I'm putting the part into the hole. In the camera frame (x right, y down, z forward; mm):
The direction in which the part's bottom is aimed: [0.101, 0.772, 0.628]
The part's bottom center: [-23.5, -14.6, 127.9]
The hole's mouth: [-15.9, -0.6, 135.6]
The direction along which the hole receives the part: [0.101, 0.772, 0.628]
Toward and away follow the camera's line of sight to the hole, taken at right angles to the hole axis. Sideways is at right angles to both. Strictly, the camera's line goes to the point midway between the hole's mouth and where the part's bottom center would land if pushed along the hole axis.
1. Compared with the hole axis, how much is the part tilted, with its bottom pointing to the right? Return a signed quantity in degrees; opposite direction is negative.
0.0
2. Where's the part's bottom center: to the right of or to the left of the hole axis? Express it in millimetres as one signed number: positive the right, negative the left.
-5.0
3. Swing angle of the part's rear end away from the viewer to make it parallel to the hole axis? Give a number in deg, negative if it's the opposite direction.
0.0
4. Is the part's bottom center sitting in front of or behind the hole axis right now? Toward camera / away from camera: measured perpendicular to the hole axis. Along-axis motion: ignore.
behind
